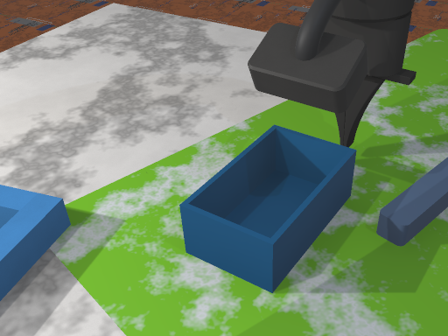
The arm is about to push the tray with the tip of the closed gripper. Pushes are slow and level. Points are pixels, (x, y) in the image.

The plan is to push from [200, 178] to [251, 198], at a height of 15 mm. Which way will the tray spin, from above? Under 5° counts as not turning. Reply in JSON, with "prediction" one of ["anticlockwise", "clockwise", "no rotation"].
{"prediction": "no rotation"}
